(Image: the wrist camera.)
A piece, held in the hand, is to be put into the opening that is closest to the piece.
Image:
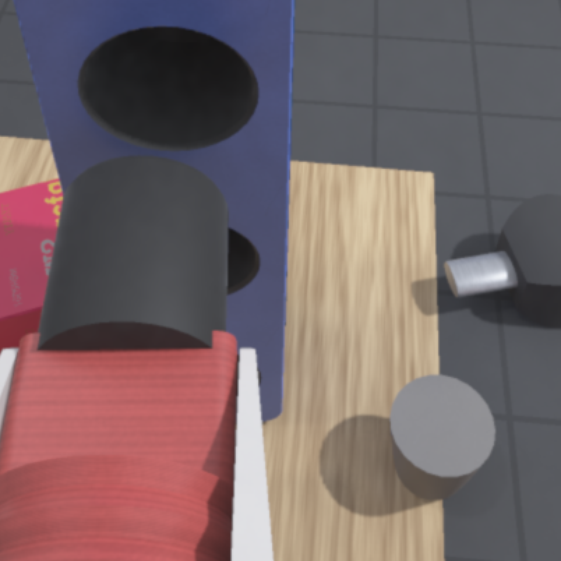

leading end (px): (146, 206)
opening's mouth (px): (168, 92)
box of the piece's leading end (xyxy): [67, 155, 224, 251]
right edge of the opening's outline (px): (252, 101)
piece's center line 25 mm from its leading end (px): (133, 328)
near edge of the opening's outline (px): (175, 31)
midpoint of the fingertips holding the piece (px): (132, 367)
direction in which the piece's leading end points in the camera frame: [-0.01, -0.69, 0.72]
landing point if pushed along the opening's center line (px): (151, 155)
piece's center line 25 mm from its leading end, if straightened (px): (132, 329)

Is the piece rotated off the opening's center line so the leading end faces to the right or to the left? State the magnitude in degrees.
0°

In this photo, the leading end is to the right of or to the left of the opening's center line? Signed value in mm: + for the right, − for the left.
-1.9

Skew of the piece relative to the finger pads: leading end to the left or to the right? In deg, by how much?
left, 1°

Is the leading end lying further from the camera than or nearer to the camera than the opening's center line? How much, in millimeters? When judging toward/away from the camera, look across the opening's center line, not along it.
further, 18.0 mm
